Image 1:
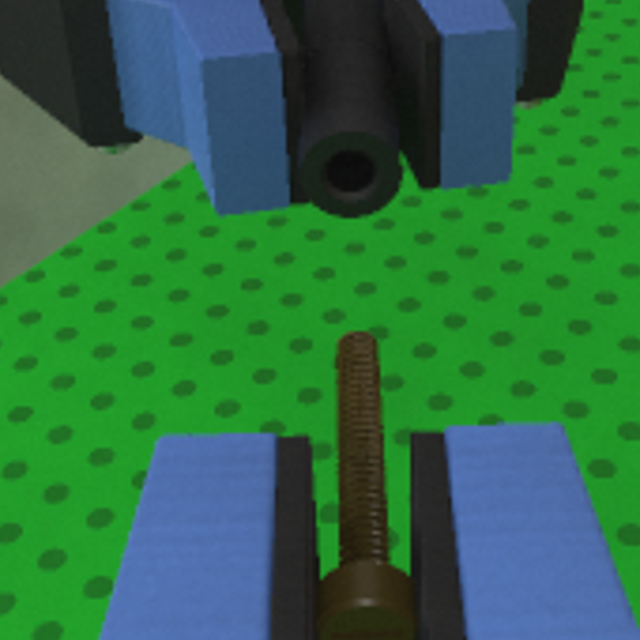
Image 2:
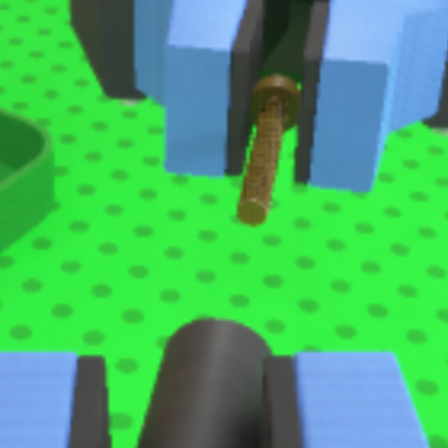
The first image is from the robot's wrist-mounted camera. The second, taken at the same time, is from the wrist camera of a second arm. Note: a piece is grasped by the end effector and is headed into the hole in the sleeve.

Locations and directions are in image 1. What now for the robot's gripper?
It's lined up and straight, so push it straight in.
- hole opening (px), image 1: (350, 175)
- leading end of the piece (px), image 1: (357, 345)
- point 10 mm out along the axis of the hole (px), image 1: (352, 229)
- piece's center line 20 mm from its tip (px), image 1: (363, 511)
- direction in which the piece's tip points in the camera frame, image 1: [-0.03, -0.66, 0.76]
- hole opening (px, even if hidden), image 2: (219, 362)
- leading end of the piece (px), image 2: (251, 213)
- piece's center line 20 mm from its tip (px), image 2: (268, 136)
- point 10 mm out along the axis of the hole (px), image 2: (232, 302)
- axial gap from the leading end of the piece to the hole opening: 0.0280 m
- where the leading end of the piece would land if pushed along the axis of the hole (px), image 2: (219, 362)
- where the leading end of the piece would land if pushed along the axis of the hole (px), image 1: (350, 175)
